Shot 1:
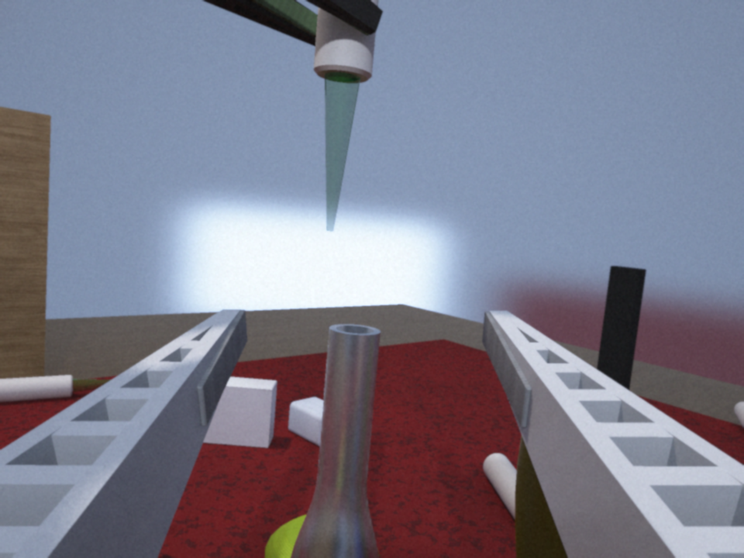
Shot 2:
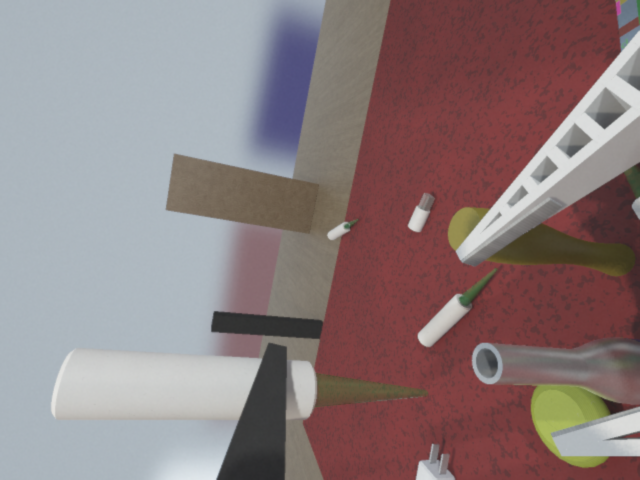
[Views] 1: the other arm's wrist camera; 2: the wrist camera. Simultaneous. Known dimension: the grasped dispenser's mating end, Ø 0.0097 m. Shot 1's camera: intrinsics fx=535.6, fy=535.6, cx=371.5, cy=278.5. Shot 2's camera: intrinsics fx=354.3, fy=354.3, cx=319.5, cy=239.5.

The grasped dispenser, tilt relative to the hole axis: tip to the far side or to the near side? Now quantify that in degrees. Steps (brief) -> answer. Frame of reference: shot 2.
Tip at (426, 393)
50 mm back along its center line: (281, 388)
If it were straight, that would be at (280, 390)
The difference has a component of 1.0 px to the near side
At about 0.9 px/mm, that's 1.0 / 0.9 = 1.1 mm
Its back end leans asin(1.1 / 50) = 1° that way, so its tip points to the far side
So: 1 degree to the far side
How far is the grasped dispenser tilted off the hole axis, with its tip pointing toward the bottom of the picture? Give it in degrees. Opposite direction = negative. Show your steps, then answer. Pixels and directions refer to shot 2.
Tip at (426, 393)
50 mm back along its center line: (281, 388)
If it were straight, that would be at (280, 390)
The difference has a component of 2.3 px toward the top of the picture
At about 3.78 px/mm, that's 2.3 / 3.78 = 0.6 mm
Its back end leans asin(0.6 / 50) = 1° that way, so its tip points toward the bottom of the picture
So: 1
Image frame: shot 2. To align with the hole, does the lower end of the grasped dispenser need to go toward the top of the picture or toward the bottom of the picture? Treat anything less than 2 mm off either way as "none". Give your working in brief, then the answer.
Tip at (426, 393), hole at (486, 363)
Gap along the axis ≈ 26.4 mm
Pushed straight in, it lands at (488, 394)
Its miss has a component of 31.3 px toward the bottom of the picture
Scale that way ≈ 3.0 px/mm
Offset = 31.3 / 3.0 = 10.4 mm
So: up
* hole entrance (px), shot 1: (355, 329)
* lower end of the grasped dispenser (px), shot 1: (329, 231)
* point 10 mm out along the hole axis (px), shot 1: (358, 293)
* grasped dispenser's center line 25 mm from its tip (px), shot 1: (337, 140)
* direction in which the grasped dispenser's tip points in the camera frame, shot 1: [-0.09, 0.99, 0.13]
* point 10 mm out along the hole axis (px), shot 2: (464, 361)
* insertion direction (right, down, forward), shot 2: [0.94, 0.15, 0.32]
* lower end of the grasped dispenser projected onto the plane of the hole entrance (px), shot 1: (322, 323)
